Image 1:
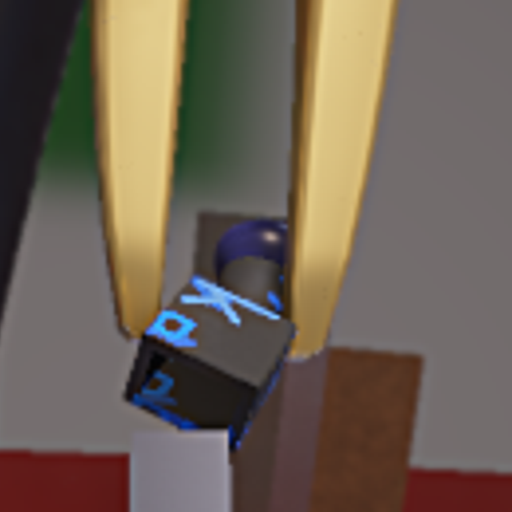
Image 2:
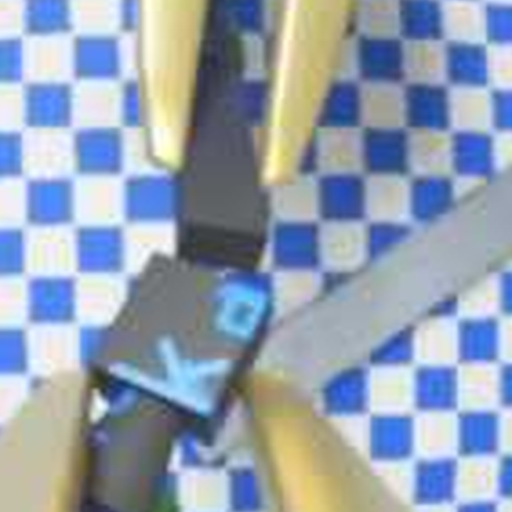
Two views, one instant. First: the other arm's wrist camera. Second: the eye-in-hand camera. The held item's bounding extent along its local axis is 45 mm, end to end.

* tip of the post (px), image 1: x=179, y=444
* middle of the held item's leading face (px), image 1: x=188, y=394
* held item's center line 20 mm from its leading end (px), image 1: x=240, y=323
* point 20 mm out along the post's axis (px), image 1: x=177, y=305
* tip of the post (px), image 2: x=222, y=248
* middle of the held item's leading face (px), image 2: x=213, y=293
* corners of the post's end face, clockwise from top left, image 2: x=186, y=221, x=270, y=236, x=256, y=274, x=175, y=261
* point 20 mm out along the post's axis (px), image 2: x=232, y=355
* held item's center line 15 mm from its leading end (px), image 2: x=158, y=394
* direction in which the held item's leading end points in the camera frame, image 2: [0.46, -0.82, 0.34]
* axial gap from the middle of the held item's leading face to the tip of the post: 8 mm
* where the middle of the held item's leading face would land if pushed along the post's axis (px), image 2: x=210, y=256
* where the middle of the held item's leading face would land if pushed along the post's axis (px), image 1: x=189, y=450
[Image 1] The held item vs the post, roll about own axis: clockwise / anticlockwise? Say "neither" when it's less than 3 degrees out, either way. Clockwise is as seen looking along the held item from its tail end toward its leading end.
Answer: anticlockwise
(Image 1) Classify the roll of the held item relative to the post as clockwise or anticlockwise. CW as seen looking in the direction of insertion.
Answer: anticlockwise
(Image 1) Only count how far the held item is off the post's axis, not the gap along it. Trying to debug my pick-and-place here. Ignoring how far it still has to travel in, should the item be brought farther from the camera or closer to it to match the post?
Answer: Closer
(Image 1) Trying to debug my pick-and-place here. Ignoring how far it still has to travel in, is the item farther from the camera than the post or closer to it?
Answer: Farther
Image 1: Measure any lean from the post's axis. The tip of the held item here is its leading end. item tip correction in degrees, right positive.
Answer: 21
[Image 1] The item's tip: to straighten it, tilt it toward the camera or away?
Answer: Away, by 28°.
